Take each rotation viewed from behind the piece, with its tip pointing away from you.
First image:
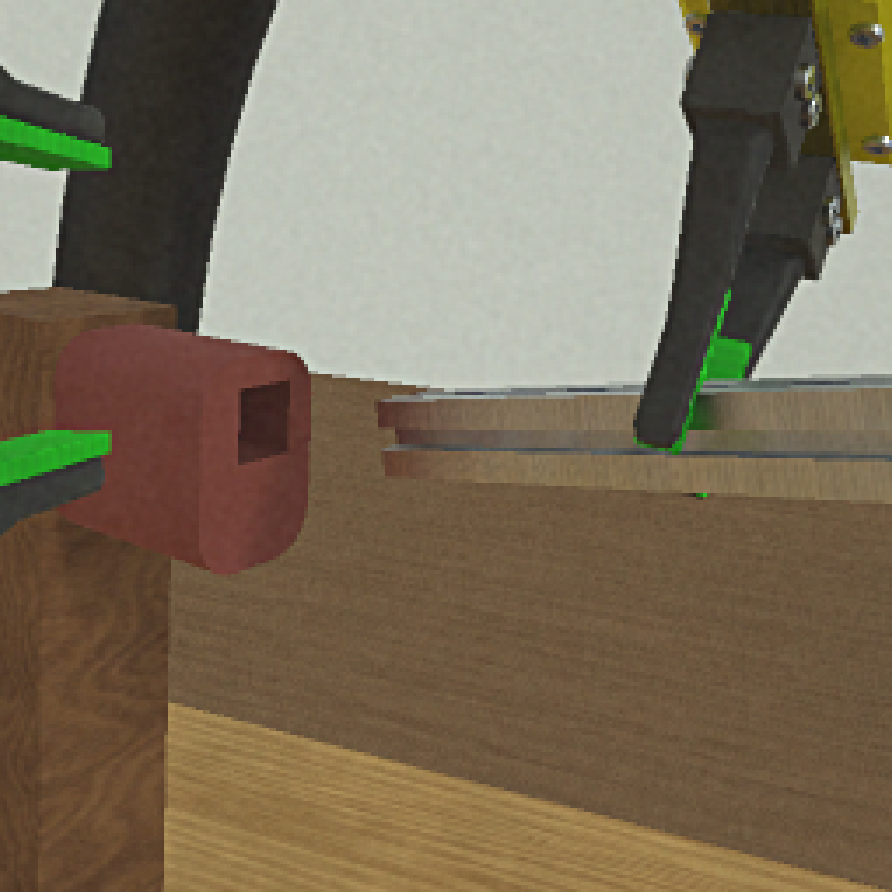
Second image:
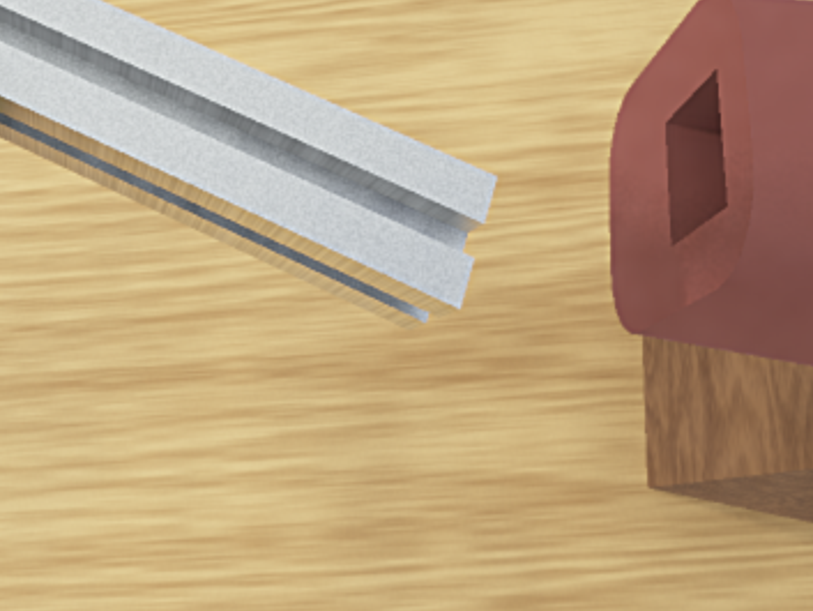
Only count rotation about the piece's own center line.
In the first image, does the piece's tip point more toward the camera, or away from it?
away

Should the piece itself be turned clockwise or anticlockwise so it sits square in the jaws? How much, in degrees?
29 degrees clockwise
